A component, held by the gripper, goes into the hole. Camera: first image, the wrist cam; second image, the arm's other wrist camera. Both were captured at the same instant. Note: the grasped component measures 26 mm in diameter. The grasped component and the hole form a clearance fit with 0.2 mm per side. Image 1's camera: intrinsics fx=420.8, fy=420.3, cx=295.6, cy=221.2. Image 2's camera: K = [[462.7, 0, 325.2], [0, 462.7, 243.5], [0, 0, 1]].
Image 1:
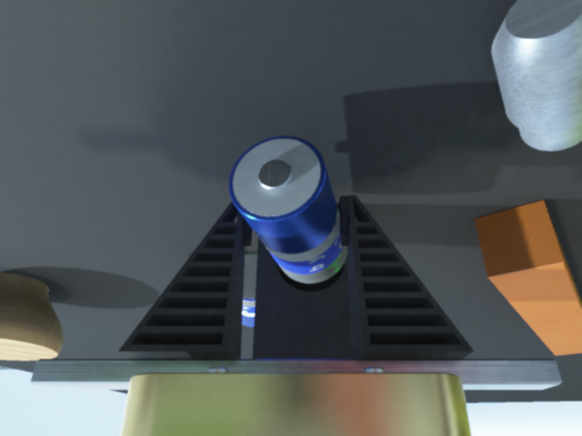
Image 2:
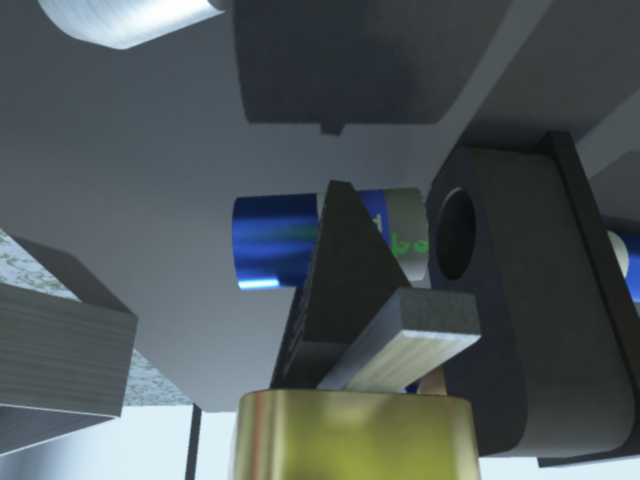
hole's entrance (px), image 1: [310, 258]
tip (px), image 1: [312, 249]
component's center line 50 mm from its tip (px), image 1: [275, 175]
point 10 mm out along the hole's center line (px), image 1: [310, 247]
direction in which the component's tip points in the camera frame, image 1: [0.22, 0.44, 0.87]
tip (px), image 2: [418, 233]
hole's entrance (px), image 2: [453, 234]
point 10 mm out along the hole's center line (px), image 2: [420, 232]
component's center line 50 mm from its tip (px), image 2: [240, 243]
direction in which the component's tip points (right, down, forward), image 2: [1.00, -0.06, 0.01]
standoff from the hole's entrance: 10.8 mm
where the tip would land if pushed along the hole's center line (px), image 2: [454, 236]
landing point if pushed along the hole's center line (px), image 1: [312, 260]

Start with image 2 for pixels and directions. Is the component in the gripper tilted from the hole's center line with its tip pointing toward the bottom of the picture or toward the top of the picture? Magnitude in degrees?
up, 7.3°

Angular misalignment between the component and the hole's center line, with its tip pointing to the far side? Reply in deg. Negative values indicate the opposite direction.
-8.1

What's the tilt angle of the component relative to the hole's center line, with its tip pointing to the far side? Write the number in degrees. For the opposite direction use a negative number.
-8.1

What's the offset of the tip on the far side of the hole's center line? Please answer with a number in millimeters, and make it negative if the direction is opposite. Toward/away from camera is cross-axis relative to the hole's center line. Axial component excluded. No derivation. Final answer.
-0.9
